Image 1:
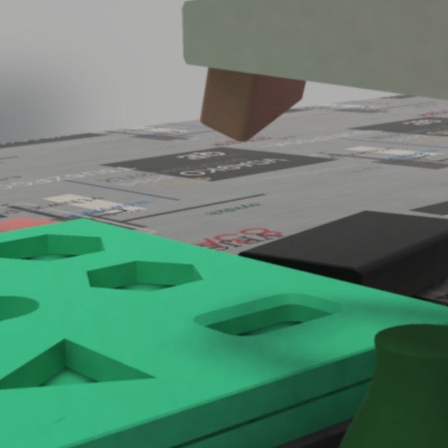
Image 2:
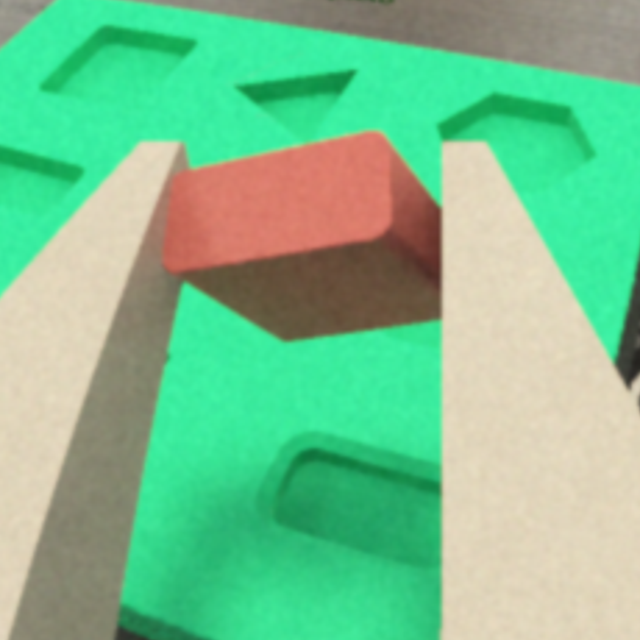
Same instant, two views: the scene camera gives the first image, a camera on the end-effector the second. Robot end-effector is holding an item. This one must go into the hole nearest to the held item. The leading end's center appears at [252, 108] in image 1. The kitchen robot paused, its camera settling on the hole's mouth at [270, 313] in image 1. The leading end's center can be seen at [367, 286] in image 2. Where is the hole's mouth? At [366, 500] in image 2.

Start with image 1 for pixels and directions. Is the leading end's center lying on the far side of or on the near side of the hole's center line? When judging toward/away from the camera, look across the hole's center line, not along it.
far side
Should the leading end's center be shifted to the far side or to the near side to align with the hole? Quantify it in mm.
near side, 4.7 mm
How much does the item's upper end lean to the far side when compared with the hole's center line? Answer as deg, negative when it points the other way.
-27
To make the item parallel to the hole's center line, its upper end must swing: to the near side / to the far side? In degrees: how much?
far side, 27°
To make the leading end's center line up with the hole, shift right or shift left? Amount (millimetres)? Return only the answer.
right, 3.3 mm
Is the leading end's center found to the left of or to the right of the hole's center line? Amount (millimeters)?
left, 3.3 mm
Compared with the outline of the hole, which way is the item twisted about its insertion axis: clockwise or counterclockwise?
It's twisted counterclockwise.
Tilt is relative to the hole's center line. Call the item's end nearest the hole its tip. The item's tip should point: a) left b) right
b
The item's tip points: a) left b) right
a
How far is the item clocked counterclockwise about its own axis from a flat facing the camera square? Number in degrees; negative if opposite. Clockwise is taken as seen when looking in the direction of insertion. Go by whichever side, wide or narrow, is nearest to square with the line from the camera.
-26
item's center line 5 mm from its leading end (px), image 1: [256, 87]
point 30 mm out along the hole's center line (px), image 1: [269, 170]
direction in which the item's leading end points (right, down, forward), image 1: [-0.09, 0.74, 0.66]
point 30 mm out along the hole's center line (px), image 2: [350, 382]
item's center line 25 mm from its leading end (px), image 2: [270, 202]
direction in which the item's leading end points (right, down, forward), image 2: [0.30, 0.45, 0.84]
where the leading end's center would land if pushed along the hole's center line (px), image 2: [384, 471]
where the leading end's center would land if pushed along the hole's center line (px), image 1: [254, 306]
